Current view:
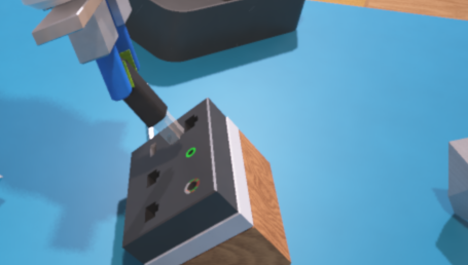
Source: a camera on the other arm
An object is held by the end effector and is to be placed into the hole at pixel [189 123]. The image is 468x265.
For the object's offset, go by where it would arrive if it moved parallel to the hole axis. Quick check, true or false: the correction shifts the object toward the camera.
False
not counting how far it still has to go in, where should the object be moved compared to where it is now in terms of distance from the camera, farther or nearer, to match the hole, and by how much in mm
farther, 16.4 mm
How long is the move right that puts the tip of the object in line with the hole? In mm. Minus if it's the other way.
10.6
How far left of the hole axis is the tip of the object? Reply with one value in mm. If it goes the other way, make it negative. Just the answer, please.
10.6
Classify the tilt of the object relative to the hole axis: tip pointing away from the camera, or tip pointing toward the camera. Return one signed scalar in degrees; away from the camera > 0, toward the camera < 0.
-7
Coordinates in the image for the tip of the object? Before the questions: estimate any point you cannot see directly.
[176, 137]
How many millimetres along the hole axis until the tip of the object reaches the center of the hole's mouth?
7.9 mm
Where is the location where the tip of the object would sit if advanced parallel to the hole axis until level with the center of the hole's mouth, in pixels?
[185, 146]
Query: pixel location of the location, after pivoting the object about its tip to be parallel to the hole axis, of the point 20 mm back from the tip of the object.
[152, 113]
